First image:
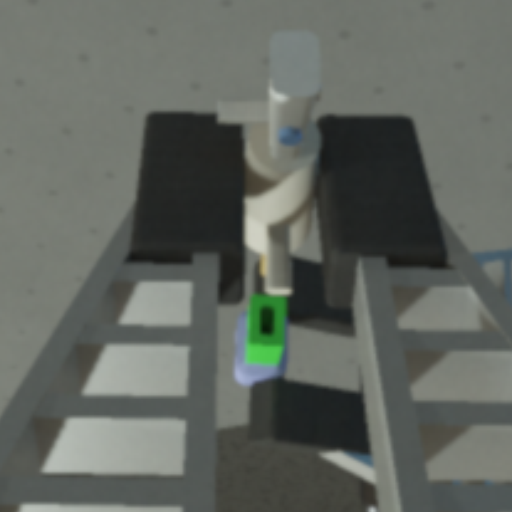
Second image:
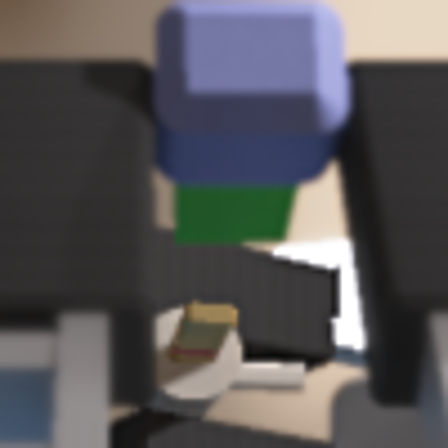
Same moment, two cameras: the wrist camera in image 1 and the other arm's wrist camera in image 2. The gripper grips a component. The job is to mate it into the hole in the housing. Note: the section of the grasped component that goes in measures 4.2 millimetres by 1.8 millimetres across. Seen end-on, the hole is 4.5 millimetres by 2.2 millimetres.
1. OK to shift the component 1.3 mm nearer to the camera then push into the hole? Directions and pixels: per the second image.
No. Tilt the component's tail end 5.7° to the right, pivoting on its tip. Then make that move, and guide it straight in.

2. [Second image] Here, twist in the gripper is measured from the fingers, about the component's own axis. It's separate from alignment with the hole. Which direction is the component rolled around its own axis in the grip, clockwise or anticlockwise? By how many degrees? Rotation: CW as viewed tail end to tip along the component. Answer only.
0.0°
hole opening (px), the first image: (267, 320)
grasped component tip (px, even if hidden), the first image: (268, 261)
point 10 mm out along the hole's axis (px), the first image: (271, 302)
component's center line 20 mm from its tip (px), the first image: (278, 184)
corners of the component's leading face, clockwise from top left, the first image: (262, 248), (274, 248), (274, 275), (262, 274)
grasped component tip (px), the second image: (211, 312)
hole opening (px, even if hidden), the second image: (230, 208)
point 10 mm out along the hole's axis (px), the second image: (223, 257)
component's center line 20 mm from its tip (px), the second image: (180, 377)
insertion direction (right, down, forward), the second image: [0.00, -0.37, -0.93]
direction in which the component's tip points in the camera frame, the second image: [0.10, -0.36, -0.93]
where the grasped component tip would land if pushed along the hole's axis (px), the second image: (227, 190)
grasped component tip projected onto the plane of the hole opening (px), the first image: (258, 318)
